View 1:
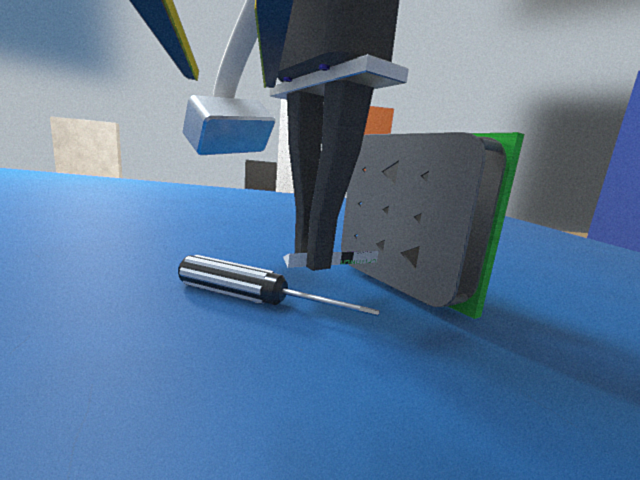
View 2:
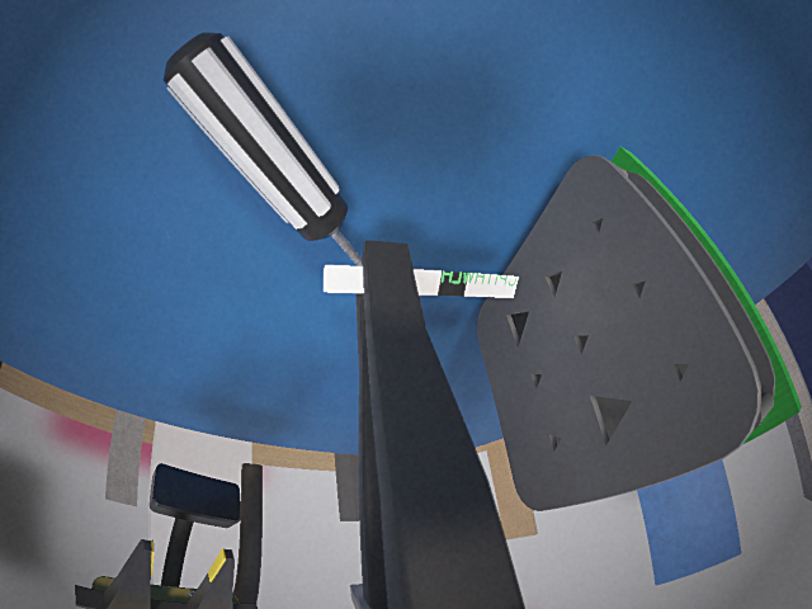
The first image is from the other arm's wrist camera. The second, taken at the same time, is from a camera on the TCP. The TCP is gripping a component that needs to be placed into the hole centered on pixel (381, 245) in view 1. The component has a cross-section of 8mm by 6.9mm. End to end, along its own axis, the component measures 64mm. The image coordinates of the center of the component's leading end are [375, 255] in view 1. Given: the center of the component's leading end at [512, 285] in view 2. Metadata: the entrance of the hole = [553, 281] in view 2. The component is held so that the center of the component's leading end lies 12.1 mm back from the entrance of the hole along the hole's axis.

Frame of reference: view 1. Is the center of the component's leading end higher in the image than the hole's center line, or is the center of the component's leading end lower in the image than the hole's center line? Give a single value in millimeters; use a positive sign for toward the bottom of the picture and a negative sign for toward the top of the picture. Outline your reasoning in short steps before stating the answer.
Tip at [375, 255], hole at [381, 245]
Gap along the axis ≈ 12.1 mm
Pushed straight in, it lands at [388, 254]
Its miss has a component of 9.4 px toward the bottom of the picture
Scale that way ≈ 1.47 px/mm
Offset = 9.4 / 1.47 = 6.4 mm
Answer: +6.4
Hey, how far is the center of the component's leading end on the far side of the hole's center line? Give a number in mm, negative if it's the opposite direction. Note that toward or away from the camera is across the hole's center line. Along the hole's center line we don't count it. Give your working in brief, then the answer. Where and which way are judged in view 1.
View 1: tip at [375, 255], hole at [381, 245]
View 2: tip at [512, 285], hole at [553, 281]
Let g be the gap along the axis, d the offset away from view 1's camera, and s the offset downward in view 1
s ≈ 6.4 mm
In view 1 it looks 4.3 mm out along the axis: 0.72 g + 0.7 d - 0.01 s = 4.3
In view 2 it looks 14.7 mm out along the axis: 0.75 g - 0.3 d + 0.59 s = 14.7
Solving: g = 12.1 mm, d = -6.2 mm
Answer: -6.2
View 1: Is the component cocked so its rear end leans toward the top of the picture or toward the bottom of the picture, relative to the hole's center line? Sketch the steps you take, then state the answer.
Tip at [375, 255]
50 mm back along its center line: [309, 258]
If it were straight, that would be at [310, 262]
The difference has a component of 4.4 px toward the top of the picture
At about 1.76 px/mm, that's 4.4 / 1.76 = 2.5 mm
Its rear end leans asin(2.5 / 50) = 3° that way, so its tip points toward the bottom of the picture
Answer: Up
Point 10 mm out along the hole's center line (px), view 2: [531, 279]
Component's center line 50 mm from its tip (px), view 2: [373, 277]
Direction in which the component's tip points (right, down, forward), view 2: [0.95, 0.02, 0.32]
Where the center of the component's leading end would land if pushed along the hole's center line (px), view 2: [538, 287]
